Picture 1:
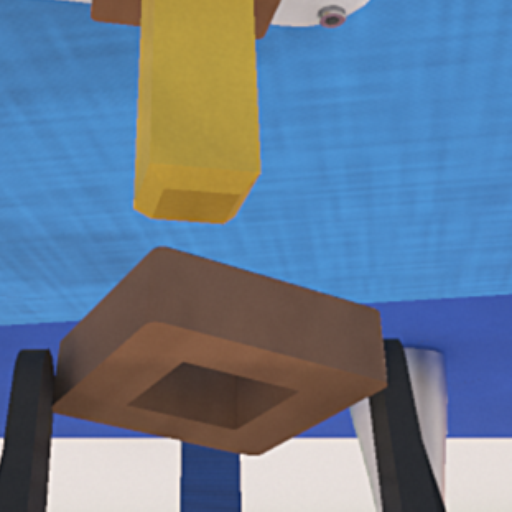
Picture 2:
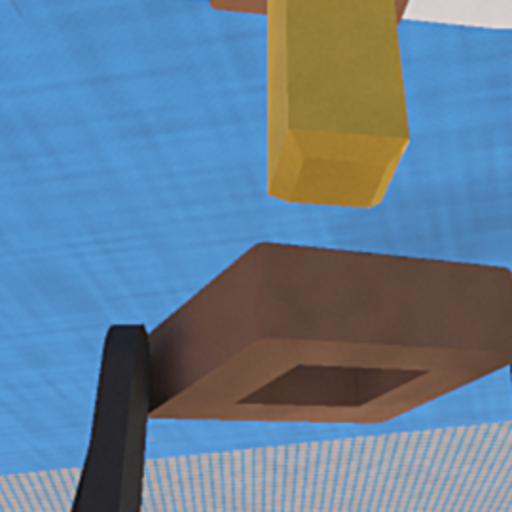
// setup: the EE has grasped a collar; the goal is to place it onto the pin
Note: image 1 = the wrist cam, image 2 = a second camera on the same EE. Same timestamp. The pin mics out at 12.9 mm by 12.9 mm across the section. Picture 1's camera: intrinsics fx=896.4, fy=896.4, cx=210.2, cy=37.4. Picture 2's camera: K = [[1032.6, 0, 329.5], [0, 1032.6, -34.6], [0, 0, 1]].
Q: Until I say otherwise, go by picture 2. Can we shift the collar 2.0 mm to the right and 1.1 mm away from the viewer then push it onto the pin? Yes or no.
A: No. Swing the collar's back end 2 degrees to the left and 8 degrees toward the viewer, pivoting on its leading end. Twist it 16 degrees anticlockwise, as seen from its back end. Then make that move, and guide it straight on.

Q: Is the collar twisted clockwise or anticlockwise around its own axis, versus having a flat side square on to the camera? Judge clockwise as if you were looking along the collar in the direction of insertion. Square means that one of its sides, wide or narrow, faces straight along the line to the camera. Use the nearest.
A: Clockwise

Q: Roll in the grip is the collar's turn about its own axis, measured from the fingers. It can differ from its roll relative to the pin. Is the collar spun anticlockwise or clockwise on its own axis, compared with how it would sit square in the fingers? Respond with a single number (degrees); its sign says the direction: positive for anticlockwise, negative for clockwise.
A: -29

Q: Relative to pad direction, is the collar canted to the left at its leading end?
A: Yes
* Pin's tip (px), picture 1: [194, 207]
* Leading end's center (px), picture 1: [213, 326]
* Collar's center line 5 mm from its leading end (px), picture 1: [212, 371]
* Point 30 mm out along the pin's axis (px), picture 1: [194, 490]
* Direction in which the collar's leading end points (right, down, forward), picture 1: [0.03, -0.74, 0.68]
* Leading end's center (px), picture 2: [323, 301]
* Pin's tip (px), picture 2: [337, 183]
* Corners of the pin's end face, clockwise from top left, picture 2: [304, 157], [388, 164], [368, 208], [289, 202]
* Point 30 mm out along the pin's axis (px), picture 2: [355, 486]
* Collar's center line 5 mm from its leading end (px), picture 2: [328, 355]
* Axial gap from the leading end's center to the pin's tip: 13.6 mm
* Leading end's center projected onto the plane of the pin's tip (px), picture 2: [318, 179]
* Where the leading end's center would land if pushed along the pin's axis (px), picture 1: [212, 210]
